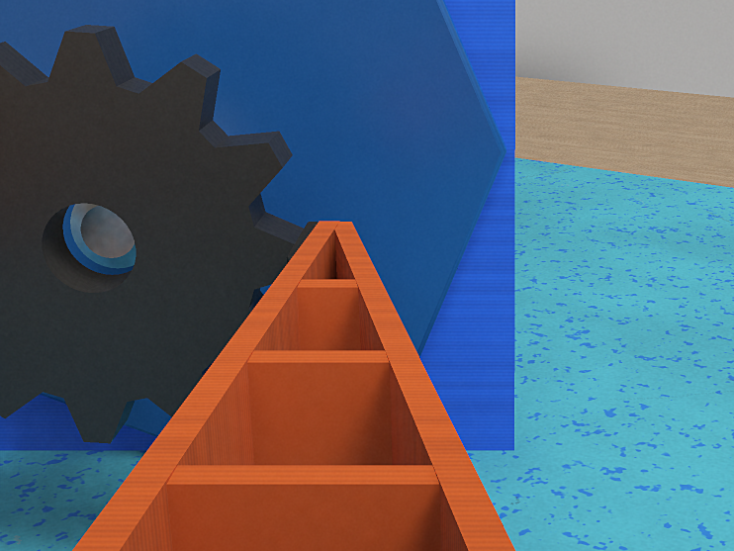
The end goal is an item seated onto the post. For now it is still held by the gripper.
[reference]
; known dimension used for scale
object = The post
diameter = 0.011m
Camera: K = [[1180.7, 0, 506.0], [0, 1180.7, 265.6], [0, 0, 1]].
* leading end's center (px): (107, 232)
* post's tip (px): (108, 231)
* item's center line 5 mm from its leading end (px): (94, 243)
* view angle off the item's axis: 24.0°
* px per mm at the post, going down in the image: 7.7
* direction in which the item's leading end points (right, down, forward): [-0.01, -0.30, 0.95]

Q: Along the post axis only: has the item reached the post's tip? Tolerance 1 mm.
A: yes
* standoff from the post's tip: 0.3 mm
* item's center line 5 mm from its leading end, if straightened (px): (94, 243)
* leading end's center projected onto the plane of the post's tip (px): (108, 231)
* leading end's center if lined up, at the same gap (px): (107, 232)

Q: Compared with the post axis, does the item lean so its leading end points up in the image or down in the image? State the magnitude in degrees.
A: 0.0°
